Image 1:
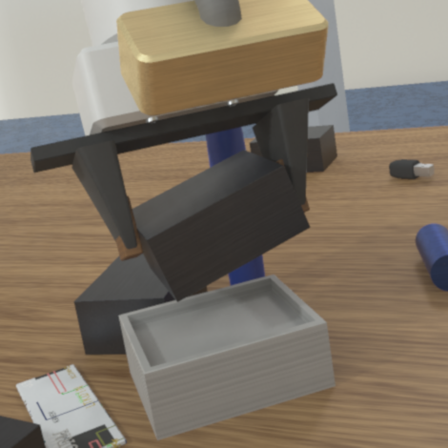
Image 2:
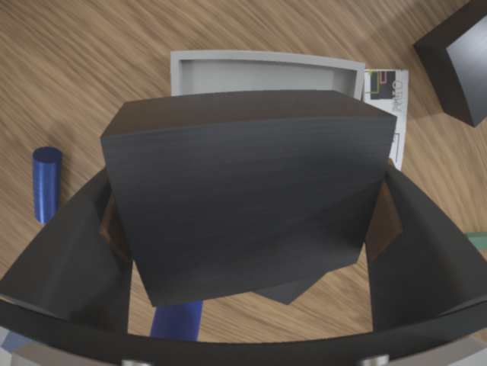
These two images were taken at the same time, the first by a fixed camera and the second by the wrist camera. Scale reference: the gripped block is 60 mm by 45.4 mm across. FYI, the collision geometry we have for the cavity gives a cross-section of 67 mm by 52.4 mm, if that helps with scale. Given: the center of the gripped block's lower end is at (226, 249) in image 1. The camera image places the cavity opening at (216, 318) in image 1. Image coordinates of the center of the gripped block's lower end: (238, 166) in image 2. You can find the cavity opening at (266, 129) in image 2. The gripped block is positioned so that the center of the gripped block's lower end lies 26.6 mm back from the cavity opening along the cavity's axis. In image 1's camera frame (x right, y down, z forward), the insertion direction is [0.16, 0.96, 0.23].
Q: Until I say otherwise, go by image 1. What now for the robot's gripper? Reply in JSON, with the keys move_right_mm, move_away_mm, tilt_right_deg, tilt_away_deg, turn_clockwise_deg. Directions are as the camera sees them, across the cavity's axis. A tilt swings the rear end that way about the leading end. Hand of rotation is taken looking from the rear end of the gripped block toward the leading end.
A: {"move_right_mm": -9.1, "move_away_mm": -6.1, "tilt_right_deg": 15, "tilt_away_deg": 3, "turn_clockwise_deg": 2}
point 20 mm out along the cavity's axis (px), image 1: (208, 273)
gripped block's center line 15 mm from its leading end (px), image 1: (212, 218)
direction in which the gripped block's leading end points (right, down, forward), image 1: [0.40, 0.88, 0.27]
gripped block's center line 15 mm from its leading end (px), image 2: (252, 192)
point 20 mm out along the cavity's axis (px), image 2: (271, 147)
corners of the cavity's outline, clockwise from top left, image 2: (178, 59), (357, 70), (336, 190), (184, 185)
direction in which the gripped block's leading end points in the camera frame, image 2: [-0.26, -0.48, 0.84]
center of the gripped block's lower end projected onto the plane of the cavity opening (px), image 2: (239, 137)
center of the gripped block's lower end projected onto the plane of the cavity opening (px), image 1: (236, 308)

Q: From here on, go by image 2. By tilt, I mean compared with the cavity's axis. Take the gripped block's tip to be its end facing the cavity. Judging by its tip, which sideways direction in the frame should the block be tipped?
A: Right

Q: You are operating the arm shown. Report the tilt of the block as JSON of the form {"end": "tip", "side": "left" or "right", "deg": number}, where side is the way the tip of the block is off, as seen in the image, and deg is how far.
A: {"end": "tip", "side": "left", "deg": 15}
